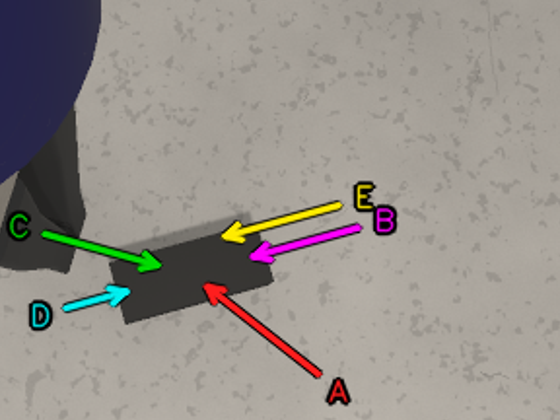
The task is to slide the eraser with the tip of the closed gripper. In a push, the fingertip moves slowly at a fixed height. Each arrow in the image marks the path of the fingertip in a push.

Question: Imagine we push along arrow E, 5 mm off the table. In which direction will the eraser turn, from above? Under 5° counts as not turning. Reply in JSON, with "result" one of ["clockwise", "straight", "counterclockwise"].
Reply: {"result": "counterclockwise"}
